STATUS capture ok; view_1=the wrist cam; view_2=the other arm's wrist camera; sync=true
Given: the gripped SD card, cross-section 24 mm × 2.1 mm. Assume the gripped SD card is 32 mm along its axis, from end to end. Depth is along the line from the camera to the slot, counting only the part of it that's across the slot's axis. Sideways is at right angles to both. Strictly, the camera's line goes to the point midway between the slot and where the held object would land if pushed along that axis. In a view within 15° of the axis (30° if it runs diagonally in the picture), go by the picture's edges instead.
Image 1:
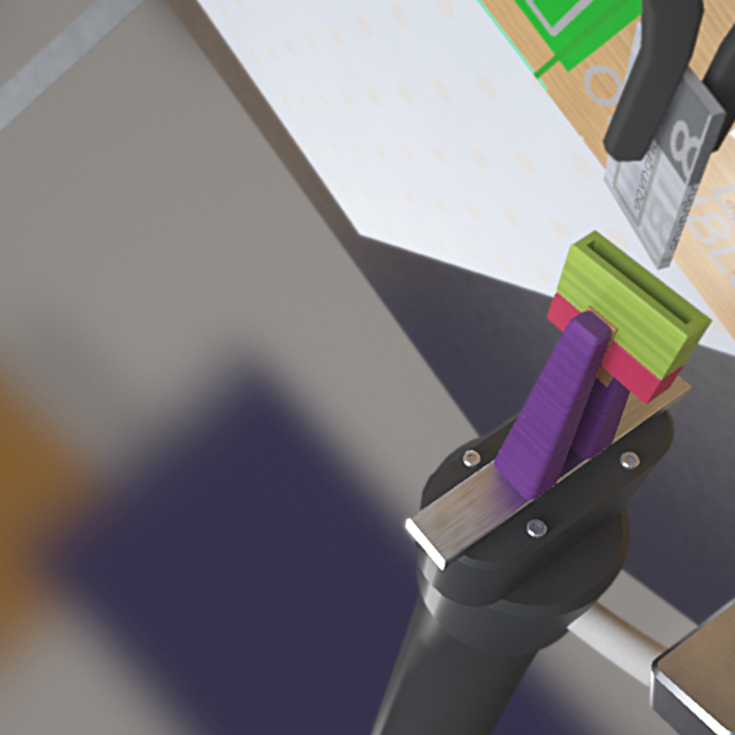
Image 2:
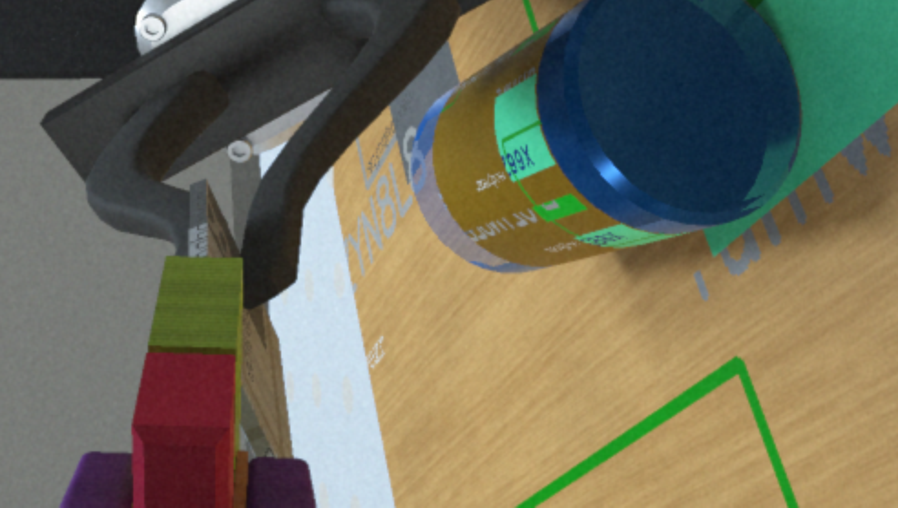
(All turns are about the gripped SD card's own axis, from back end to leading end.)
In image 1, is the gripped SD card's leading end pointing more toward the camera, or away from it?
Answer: away

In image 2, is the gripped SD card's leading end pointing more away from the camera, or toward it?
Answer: toward

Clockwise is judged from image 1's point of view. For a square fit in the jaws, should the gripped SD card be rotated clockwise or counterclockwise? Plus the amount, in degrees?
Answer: clockwise, 11°
